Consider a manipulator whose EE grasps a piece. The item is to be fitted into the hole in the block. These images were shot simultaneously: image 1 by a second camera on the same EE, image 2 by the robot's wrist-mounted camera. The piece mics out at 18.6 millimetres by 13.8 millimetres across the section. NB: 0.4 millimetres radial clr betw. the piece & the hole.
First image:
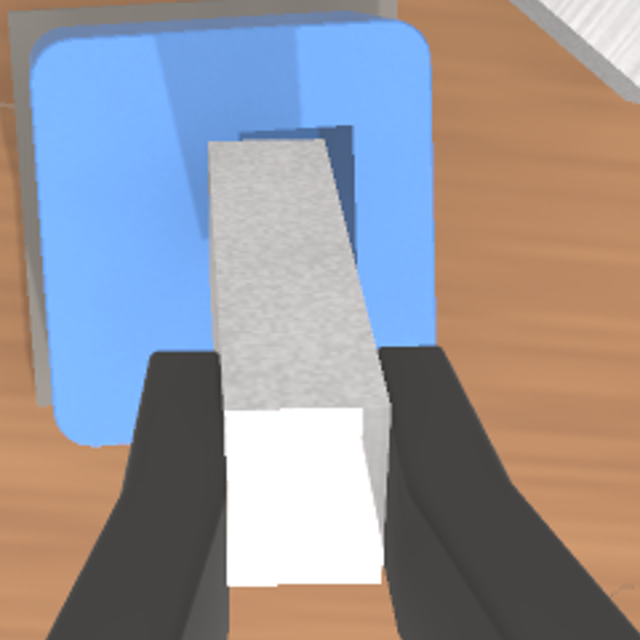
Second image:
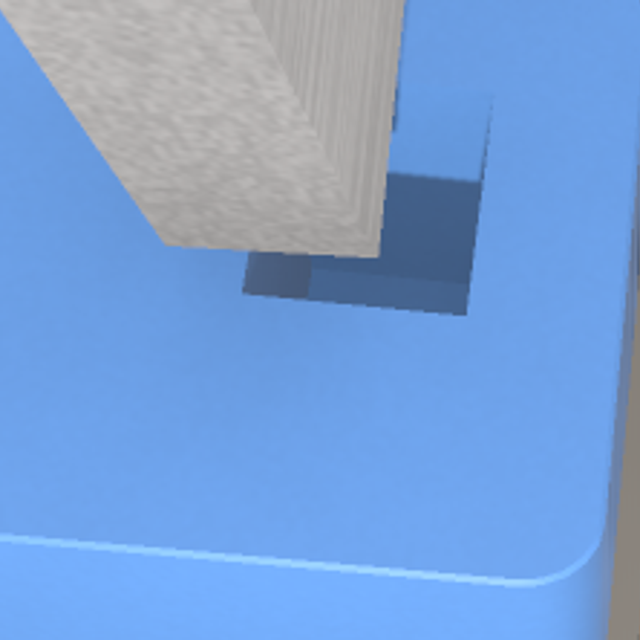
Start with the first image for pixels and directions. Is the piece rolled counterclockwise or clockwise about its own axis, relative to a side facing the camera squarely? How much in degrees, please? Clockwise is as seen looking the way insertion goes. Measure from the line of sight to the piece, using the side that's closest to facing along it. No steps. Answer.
Clockwise, 8°
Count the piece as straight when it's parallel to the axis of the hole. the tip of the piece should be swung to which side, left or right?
left
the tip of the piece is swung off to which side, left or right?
right
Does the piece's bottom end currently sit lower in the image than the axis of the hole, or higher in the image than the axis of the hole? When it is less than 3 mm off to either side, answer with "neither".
neither
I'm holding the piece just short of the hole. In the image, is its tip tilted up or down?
Up
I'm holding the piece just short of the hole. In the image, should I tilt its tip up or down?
Down
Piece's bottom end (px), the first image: (265, 210)
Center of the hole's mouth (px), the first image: (298, 204)
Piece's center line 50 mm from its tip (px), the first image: (299, 453)
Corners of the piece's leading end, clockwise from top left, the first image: (208, 141), (323, 139), (320, 275), (209, 277)
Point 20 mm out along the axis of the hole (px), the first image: (333, 236)
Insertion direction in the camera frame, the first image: [-0.12, -0.18, 0.98]
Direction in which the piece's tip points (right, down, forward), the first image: [-0.01, -0.44, 0.90]
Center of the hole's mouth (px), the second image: (371, 189)
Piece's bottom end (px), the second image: (286, 118)
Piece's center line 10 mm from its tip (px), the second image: (244, 38)
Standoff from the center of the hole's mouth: 5.3 mm
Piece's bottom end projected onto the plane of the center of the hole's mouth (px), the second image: (295, 174)
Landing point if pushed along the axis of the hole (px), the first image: (258, 202)
